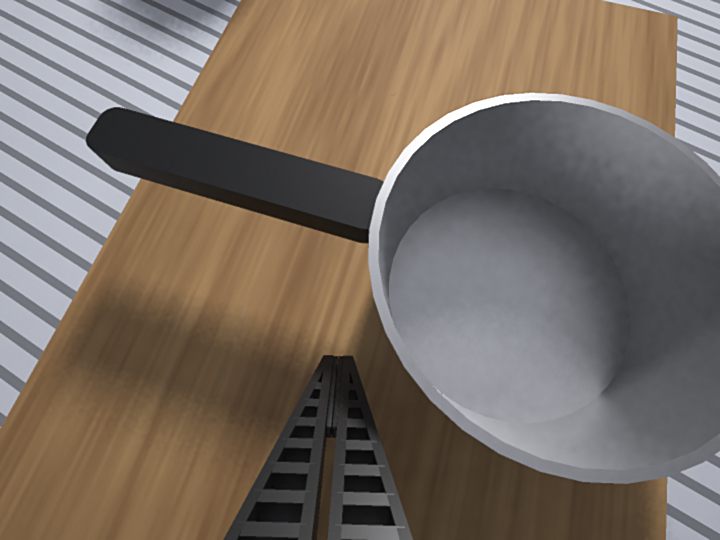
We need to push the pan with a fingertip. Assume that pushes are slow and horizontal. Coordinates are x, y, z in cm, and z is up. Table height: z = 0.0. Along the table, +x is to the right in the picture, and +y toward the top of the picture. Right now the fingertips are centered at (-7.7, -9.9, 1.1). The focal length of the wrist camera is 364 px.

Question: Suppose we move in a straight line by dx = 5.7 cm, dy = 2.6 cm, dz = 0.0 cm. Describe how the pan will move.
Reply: It slides along with almost no turn.

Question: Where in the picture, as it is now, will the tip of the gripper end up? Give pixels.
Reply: (462, 302)

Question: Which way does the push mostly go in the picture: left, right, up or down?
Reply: right

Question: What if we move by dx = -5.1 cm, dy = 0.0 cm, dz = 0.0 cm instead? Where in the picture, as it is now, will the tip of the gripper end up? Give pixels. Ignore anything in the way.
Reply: (221, 360)
